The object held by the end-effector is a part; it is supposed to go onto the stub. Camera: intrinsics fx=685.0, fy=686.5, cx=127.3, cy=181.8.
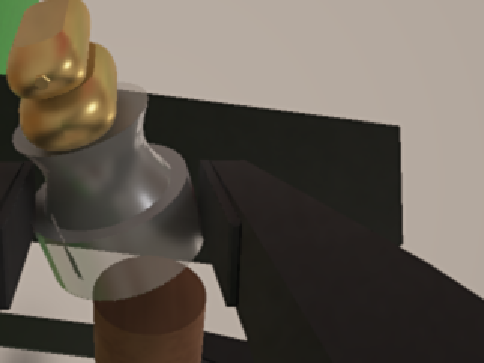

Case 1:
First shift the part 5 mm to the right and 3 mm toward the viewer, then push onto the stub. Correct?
No. Tilt the part's rear end 17° to the right, pivoting on its leading end. Then make that move, and push it straight on.

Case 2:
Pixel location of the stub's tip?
(149, 292)

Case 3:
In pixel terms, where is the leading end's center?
(128, 245)

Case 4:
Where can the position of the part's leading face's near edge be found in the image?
(125, 299)

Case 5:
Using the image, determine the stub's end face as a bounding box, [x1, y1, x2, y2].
[92, 255, 206, 335]

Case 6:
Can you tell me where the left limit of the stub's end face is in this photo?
(92, 291)

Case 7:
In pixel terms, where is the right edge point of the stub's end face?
(206, 293)

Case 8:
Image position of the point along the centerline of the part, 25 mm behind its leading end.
(89, 144)

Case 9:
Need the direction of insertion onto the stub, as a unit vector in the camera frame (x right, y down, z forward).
[0.00, 0.83, 0.56]

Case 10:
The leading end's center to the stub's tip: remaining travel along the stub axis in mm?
10 mm

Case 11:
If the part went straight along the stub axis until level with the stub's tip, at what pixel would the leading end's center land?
(128, 283)
